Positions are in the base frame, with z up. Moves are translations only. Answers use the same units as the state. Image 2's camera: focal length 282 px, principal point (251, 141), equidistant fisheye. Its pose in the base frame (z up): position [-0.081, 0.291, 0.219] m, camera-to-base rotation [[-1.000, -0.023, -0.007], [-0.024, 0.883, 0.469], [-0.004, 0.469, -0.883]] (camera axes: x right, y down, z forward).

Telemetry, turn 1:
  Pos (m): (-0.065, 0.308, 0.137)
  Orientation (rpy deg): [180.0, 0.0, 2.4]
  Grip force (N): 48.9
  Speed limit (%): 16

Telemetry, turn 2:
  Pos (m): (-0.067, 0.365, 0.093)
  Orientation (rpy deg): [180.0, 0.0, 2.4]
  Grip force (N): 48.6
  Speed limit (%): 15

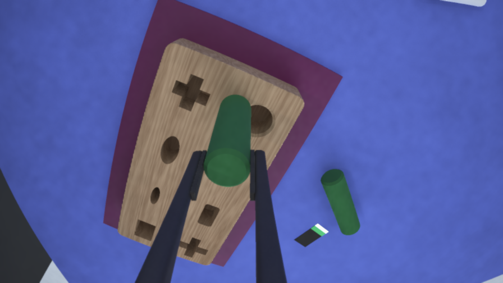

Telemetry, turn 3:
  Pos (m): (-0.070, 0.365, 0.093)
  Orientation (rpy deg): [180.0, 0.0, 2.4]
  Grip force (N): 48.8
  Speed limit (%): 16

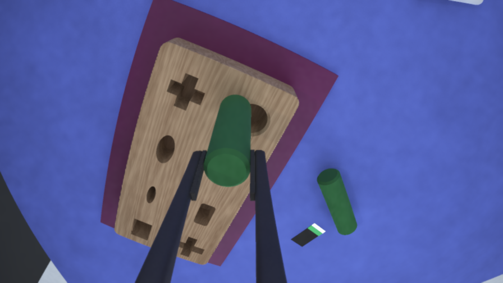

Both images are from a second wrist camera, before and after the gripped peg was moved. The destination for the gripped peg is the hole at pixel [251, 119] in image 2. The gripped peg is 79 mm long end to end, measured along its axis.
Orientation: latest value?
[180.0, 0.0, 2.4]
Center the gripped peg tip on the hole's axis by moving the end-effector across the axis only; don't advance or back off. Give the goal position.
(-0.082, 0.374, 0.093)
